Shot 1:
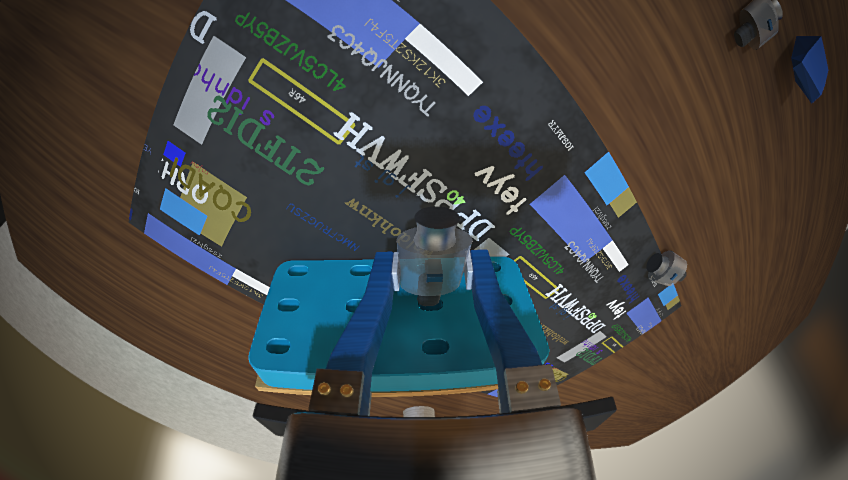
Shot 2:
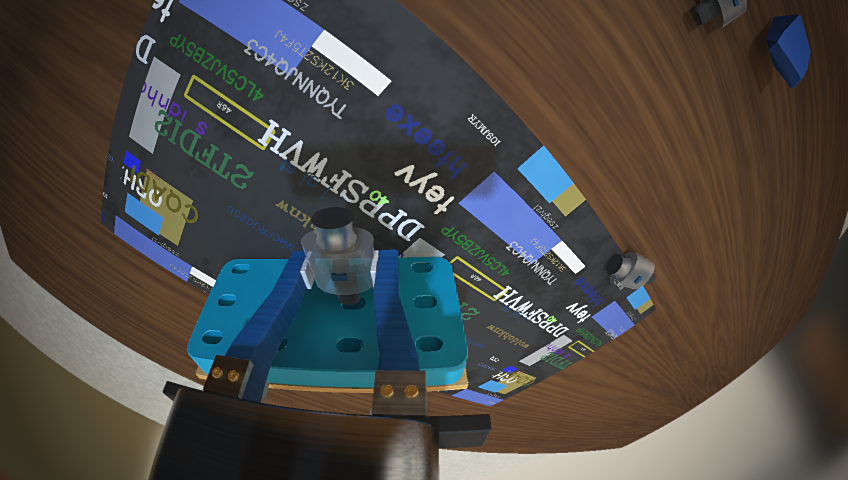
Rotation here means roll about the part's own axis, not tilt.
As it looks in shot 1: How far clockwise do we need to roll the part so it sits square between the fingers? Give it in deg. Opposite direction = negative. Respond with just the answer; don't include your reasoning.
+4.6

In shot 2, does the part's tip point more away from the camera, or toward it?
away
